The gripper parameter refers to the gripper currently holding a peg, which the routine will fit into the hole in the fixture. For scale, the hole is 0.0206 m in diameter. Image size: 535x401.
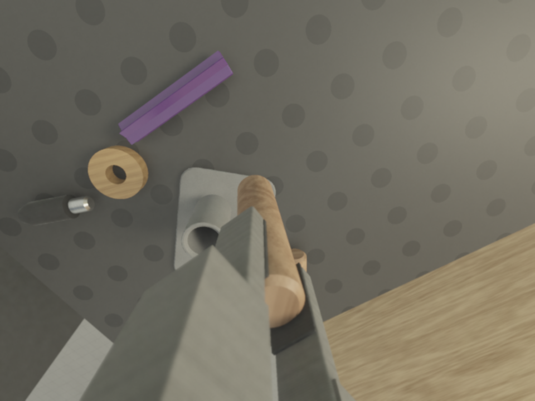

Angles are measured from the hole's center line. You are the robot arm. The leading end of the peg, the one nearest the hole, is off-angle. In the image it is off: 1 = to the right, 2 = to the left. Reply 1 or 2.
2
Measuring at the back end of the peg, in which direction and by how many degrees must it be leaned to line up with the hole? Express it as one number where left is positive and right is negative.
+2°
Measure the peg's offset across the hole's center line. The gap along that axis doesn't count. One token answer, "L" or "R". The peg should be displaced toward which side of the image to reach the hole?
L
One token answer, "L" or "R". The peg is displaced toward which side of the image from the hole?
R
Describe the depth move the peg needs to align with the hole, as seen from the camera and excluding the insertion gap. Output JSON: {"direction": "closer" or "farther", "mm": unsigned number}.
{"direction": "farther", "mm": 40.2}
